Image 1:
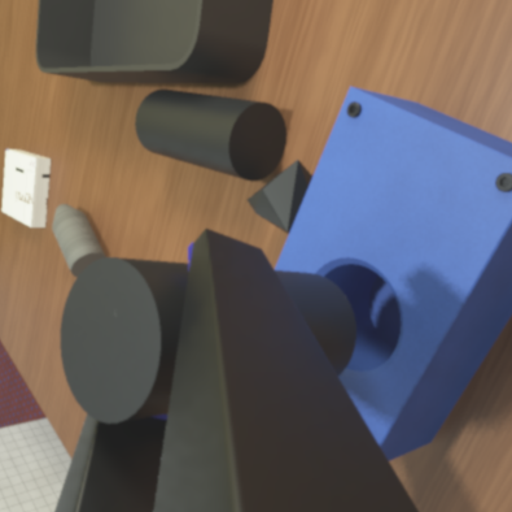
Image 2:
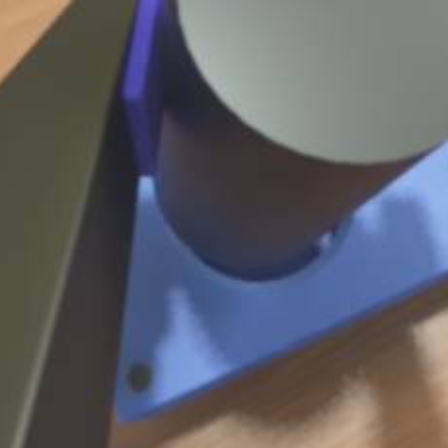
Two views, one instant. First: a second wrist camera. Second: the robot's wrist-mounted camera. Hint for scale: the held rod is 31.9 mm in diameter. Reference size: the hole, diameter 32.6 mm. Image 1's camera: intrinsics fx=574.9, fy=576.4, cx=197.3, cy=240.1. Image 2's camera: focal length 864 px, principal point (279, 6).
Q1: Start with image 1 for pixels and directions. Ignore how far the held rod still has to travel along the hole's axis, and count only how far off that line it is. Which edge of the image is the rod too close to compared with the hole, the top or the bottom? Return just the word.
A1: bottom
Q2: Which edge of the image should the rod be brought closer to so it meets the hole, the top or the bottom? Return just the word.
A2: top
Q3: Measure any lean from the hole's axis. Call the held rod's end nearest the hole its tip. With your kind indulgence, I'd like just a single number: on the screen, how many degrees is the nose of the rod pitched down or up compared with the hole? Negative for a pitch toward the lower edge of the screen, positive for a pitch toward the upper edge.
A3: -4°
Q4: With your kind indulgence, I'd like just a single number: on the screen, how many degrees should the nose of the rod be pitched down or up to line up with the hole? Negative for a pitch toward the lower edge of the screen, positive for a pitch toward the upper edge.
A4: +4°
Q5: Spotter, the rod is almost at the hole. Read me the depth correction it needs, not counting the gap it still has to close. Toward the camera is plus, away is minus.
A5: +1 mm
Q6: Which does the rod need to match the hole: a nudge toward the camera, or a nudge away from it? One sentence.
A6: It needs a nudge toward the camera.
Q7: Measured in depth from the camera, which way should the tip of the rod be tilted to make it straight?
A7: Toward the camera
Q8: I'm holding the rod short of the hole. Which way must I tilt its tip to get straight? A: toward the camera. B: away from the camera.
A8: A
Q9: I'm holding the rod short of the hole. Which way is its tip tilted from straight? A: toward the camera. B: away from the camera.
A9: B
